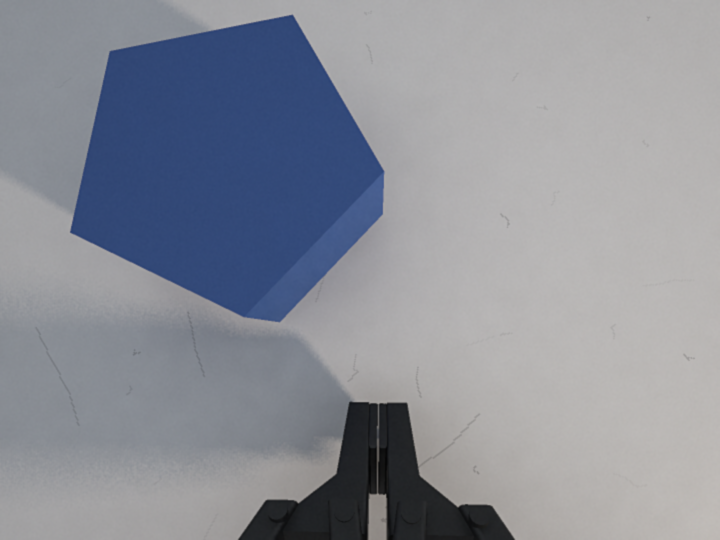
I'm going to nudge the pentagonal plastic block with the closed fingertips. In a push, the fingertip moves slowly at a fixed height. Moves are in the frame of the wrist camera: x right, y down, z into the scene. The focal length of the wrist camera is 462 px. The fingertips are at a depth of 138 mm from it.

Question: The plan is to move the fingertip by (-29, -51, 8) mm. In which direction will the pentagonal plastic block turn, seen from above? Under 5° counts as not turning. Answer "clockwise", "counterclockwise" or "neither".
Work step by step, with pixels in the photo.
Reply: The push goes from (378, 427) to (286, 259).
In the photo, it goes mostly up.
The center of mass is at (242, 180). Projected to the push's height, it's at (251, 190).
The push's line passes through the center of mass.
Pushing up, through the center of mass, slides it with almost no turn.
Answer: neither
